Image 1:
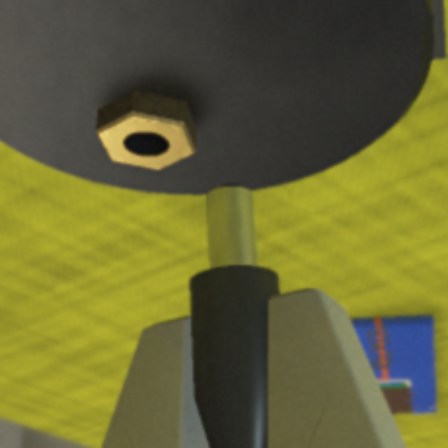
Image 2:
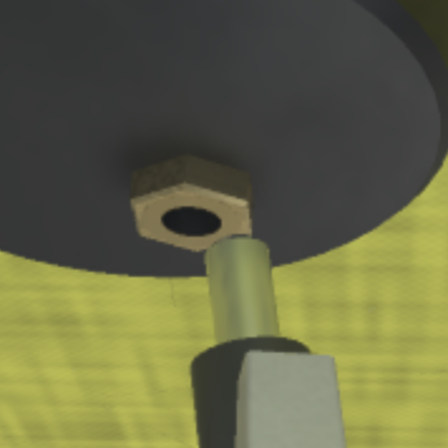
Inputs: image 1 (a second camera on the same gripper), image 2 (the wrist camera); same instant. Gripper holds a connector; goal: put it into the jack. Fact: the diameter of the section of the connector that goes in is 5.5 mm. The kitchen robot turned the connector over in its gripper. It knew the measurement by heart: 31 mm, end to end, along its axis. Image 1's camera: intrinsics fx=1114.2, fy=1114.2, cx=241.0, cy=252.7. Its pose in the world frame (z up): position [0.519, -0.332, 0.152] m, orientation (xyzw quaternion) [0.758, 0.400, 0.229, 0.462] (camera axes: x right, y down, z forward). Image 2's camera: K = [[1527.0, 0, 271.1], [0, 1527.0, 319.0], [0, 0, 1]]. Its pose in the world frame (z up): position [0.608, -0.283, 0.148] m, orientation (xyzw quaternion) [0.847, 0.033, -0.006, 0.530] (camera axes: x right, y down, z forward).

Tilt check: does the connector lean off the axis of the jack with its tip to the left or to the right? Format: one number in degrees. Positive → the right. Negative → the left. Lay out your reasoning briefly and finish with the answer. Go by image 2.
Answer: Tip at (235, 244)
10 mm back along its center line: (249, 350)
If it were straight, that would be at (229, 349)
The difference has a component of 20.2 px to the right
At about 12.02 px/mm, that's 20.2 / 12.02 = 1.7 mm
Its back end leans asin(1.7 / 10) = 10° that way, so its tip points to the left
Answer: -10

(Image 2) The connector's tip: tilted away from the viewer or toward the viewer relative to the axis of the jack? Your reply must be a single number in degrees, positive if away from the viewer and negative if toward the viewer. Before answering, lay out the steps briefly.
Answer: Tip at (235, 244)
10 mm back along its center line: (249, 350)
If it were straight, that would be at (229, 349)
The difference has a component of 1.0 px away from the viewer
At about 5.04 px/mm, that's 1.0 / 5.04 = 0.2 mm
Its back end leans asin(0.2 / 10) = 1° that way, so its tip points toward the viewer
Answer: -1

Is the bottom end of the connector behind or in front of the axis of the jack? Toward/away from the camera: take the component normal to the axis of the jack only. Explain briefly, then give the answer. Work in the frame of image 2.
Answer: Image 2: tip at (235, 244), jack at (191, 221)
Image 1: tip at (229, 189), jack at (146, 144)
Let g be the gap along the axis, d the offset away from image 2's camera, and s the offset to the right in image 2
s ≈ 4.1 mm
In image 2 it looks 1.7 mm out along the axis: 0.87 g + 0.49 d - 0.01 s = 1.7
In image 1 it looks 9.9 mm across the axis (right is positive): -0.76 d + 0.65 s = 9.9
Solving: g = 7.4 mm, d = -9.5 mm
Answer: in front
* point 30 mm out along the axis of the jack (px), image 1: (129, 376)
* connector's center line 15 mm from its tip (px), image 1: (236, 313)
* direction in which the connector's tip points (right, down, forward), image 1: [-0.06, -0.94, 0.33]
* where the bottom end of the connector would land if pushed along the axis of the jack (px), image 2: (240, 171)
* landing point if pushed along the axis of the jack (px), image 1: (230, 136)
